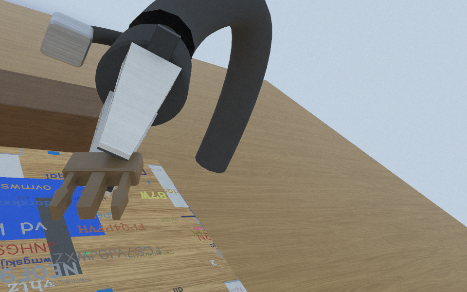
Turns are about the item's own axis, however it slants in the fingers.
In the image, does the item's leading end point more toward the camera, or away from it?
toward
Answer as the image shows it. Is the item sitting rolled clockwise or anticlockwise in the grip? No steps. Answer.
anticlockwise
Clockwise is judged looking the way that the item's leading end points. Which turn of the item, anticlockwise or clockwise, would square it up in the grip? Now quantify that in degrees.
anticlockwise, 29°
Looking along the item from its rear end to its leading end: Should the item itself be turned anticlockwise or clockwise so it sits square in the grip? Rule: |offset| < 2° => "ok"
anticlockwise
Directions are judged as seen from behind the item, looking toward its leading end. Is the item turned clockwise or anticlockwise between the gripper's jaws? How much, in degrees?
clockwise, 29°
